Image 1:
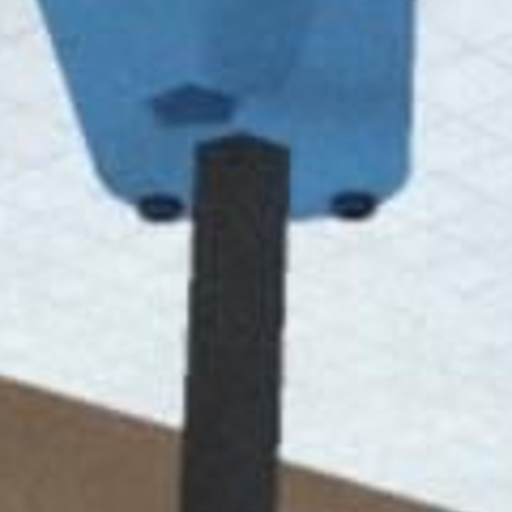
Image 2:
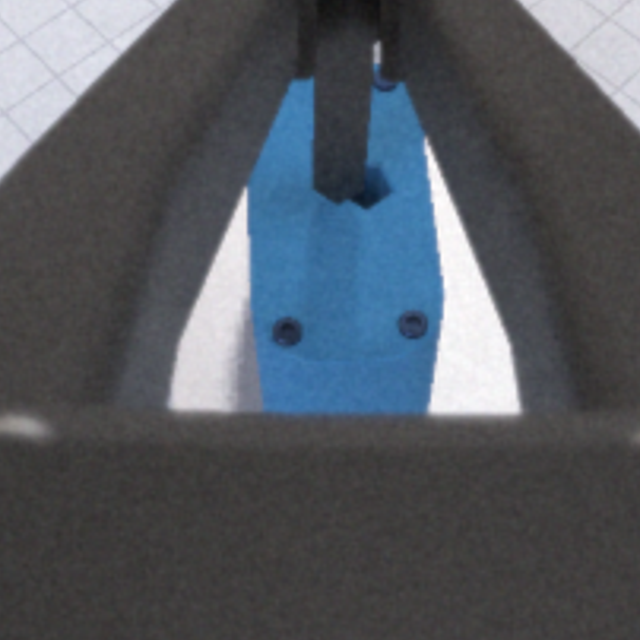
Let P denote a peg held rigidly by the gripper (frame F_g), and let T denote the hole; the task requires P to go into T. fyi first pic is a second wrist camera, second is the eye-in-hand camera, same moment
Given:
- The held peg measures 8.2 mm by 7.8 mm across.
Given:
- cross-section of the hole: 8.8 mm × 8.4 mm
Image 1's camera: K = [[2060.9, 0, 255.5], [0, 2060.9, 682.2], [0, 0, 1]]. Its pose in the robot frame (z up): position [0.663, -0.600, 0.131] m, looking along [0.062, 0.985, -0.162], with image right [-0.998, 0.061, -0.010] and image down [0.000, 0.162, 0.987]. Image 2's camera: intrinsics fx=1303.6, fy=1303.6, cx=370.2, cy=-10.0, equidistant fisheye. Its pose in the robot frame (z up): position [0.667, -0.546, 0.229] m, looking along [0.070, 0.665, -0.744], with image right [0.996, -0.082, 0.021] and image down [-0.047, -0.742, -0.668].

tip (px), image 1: [243, 151]
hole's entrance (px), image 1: [194, 110]
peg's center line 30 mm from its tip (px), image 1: [229, 492]
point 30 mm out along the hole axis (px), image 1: [189, 442]
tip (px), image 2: [338, 183]
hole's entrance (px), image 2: [364, 184]
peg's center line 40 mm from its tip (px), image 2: [346, 17]
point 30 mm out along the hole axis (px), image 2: [368, 68]
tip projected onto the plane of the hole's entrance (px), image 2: [338, 201]
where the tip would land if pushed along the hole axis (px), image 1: [243, 94]
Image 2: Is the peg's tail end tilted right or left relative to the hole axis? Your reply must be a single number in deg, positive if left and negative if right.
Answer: -2
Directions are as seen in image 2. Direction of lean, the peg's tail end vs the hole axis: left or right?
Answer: right
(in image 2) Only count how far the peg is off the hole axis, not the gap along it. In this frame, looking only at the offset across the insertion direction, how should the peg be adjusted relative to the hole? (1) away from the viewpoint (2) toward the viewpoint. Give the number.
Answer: 1
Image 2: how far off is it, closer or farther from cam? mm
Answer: closer, 3 mm
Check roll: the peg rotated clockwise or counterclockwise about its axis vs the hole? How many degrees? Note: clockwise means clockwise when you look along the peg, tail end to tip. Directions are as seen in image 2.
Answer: clockwise, 5°
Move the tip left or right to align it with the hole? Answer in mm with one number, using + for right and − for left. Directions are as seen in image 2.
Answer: 4
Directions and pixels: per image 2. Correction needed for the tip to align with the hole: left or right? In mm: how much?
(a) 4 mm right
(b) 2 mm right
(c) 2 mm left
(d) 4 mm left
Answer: a
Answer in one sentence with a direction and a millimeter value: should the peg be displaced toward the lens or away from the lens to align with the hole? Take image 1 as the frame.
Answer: It should be displaced 3 mm away from the lens.
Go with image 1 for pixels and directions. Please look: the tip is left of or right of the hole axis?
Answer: right
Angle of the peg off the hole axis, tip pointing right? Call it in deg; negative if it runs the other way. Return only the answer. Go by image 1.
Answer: 2
